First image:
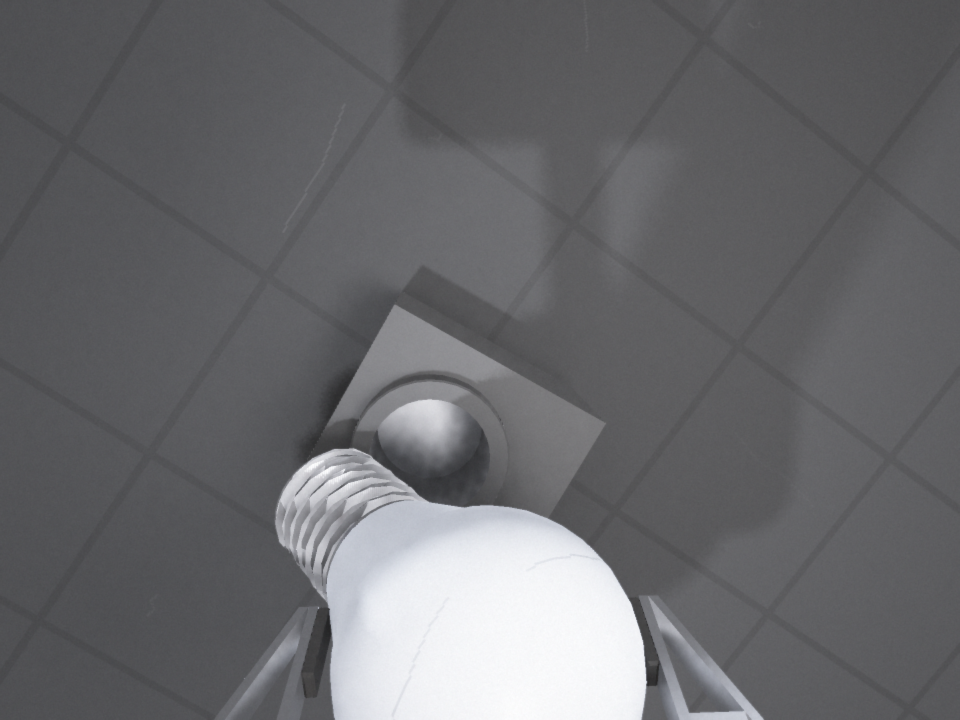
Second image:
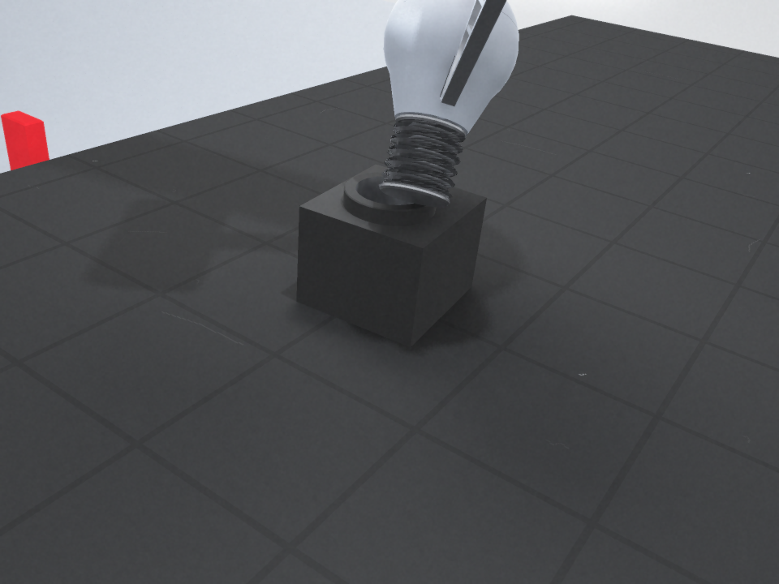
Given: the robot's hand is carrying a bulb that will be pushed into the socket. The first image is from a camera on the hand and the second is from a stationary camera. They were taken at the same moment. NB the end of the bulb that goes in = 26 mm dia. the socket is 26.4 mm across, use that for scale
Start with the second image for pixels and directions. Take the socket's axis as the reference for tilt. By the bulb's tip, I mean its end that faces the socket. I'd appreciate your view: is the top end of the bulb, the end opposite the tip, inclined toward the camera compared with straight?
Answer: No
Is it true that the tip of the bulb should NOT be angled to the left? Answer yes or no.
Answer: yes
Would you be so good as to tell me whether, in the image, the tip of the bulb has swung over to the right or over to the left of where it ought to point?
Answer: It has swung 7° over to the left.
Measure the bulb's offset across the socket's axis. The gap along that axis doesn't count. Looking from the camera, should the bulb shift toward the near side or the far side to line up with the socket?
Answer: Far side
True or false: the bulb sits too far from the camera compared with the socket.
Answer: False
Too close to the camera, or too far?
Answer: Too close.
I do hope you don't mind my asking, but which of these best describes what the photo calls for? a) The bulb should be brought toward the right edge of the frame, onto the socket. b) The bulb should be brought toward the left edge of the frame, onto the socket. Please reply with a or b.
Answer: b
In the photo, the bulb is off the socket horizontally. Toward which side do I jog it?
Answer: The left side
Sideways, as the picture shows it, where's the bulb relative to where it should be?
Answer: Too far right
